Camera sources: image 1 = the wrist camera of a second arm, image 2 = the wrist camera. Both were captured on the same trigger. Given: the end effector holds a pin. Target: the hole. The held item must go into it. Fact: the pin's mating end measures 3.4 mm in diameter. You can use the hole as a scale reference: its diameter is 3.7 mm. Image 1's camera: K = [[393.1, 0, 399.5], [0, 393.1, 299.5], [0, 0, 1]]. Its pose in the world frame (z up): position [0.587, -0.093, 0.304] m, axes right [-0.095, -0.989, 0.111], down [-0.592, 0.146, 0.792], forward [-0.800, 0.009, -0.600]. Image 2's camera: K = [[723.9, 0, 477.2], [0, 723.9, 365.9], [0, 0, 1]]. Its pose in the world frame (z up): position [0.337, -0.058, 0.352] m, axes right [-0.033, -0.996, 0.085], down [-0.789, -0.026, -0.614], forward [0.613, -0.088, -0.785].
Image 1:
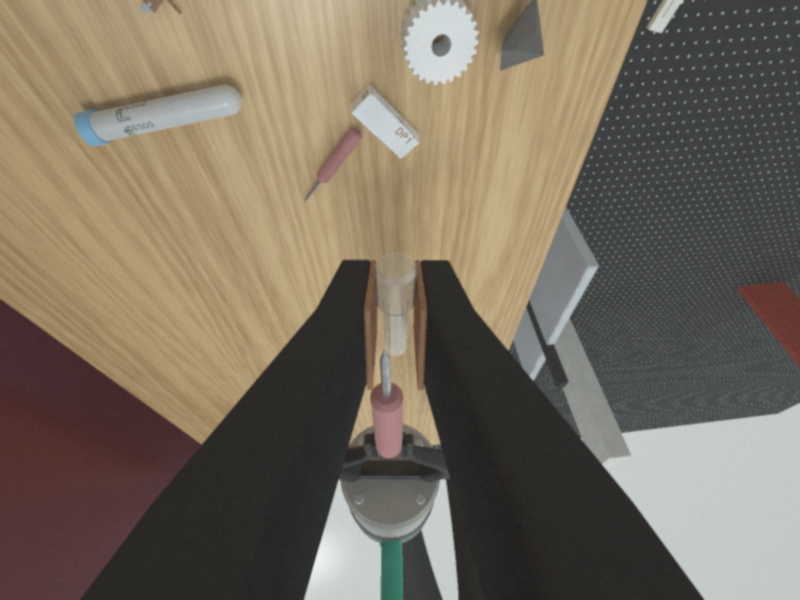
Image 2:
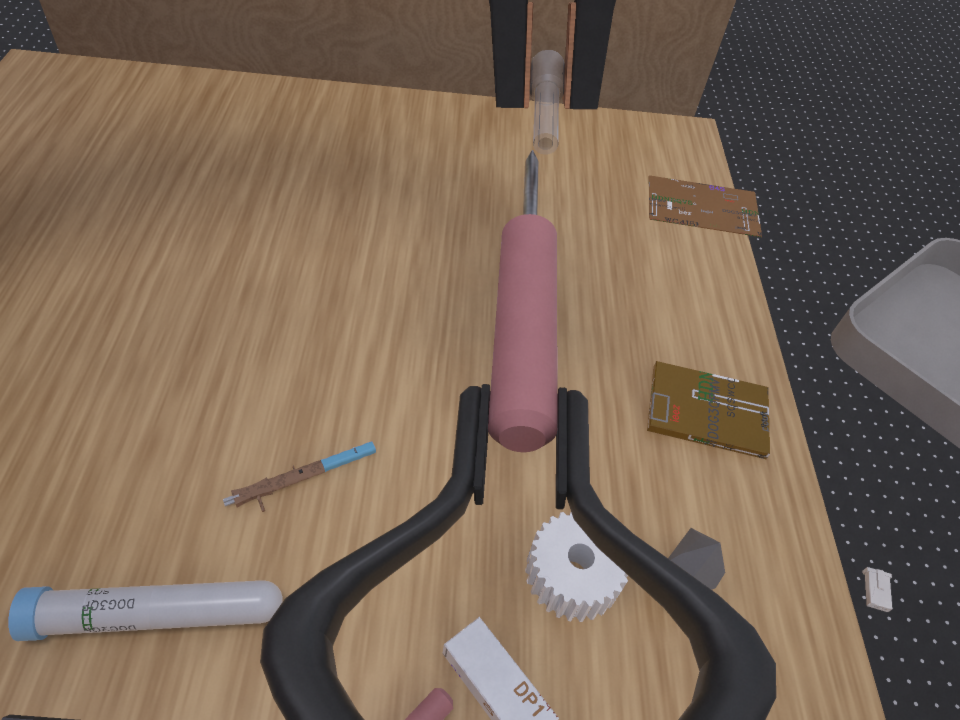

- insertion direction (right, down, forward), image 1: [0.01, -0.58, -0.82]
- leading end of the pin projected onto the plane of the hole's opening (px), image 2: (532, 144)
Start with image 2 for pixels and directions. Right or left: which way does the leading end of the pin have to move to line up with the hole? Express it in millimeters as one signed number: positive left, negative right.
-3.2
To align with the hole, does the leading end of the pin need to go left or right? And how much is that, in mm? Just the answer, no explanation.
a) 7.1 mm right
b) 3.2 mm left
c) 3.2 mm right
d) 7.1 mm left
c
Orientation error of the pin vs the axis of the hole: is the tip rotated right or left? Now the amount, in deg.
0°
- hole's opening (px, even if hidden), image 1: (395, 346)
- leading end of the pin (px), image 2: (532, 151)
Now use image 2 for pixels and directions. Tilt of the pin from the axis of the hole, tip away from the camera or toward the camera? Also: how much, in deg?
away, 3°
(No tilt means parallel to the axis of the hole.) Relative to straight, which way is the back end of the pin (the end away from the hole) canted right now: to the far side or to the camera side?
Camera side
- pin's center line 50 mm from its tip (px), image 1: (387, 416)
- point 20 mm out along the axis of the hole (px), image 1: (395, 375)
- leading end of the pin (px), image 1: (384, 350)
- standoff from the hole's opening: 2.7 mm
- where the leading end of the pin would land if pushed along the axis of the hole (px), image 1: (384, 345)
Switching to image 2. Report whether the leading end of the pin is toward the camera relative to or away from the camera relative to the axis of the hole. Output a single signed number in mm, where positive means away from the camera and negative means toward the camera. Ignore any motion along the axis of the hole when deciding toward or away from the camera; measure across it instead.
0.1
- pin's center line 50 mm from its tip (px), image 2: (527, 294)
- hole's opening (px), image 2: (545, 143)
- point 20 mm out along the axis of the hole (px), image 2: (544, 197)
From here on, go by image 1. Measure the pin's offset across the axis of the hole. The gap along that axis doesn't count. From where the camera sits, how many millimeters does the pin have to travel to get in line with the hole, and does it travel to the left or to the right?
3.2 mm, to the right
